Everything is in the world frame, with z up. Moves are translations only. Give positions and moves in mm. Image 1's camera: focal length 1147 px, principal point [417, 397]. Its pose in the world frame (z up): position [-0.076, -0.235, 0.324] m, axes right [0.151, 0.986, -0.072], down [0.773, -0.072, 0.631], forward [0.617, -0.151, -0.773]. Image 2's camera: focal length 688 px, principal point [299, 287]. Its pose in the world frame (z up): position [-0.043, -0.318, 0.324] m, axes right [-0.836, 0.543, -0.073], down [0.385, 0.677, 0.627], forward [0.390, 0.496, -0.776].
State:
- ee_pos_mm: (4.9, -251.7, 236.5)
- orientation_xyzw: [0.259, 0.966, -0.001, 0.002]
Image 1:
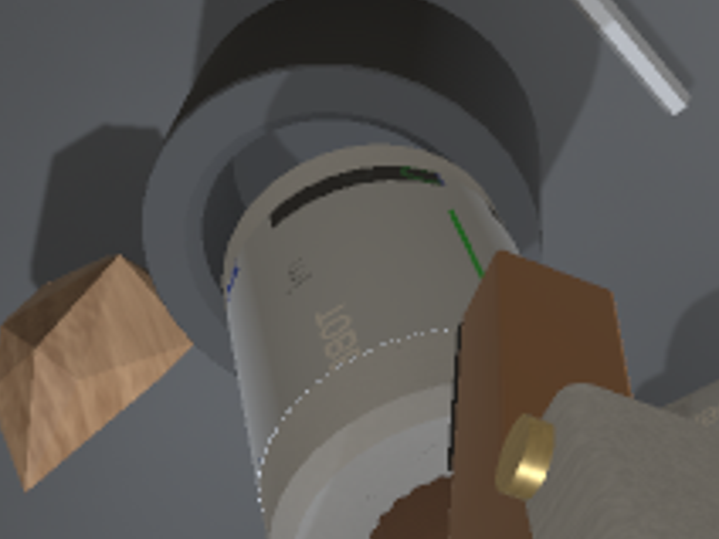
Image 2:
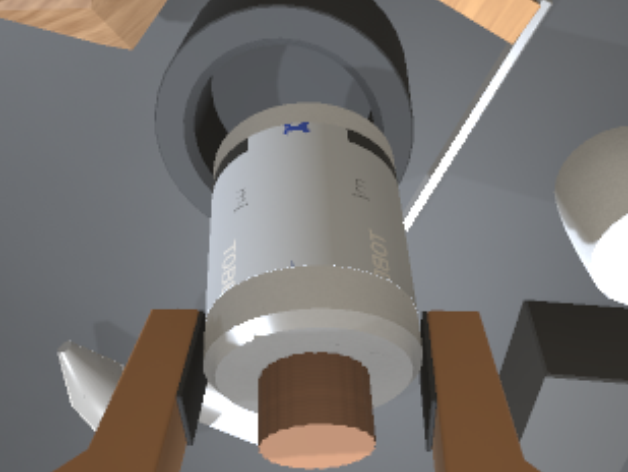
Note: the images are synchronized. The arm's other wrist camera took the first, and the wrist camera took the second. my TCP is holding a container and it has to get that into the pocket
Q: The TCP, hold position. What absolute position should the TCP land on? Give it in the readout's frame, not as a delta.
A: (4.9, -251.7, 236.5)
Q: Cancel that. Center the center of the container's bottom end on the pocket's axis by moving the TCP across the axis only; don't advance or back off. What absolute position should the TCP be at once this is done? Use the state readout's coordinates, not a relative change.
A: (7.8, -256.4, 236.5)
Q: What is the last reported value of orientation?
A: [0.259, 0.966, -0.001, 0.002]
